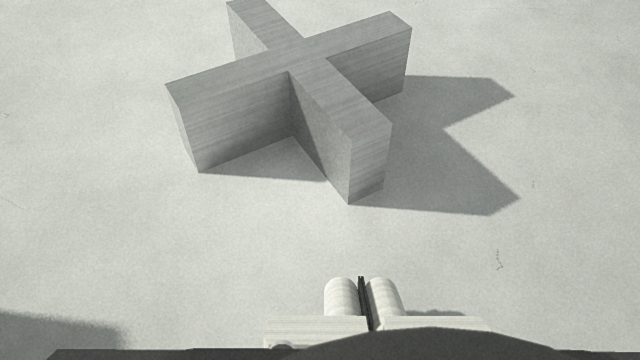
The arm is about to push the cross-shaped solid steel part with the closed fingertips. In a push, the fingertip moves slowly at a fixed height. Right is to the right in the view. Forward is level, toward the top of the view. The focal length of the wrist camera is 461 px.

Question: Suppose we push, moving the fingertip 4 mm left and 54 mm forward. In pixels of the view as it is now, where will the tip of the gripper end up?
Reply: [339, 154]

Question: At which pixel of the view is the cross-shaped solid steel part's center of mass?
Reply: [298, 88]

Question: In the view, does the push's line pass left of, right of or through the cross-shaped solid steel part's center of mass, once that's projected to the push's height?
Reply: Right of it

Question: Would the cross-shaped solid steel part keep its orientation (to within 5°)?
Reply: No
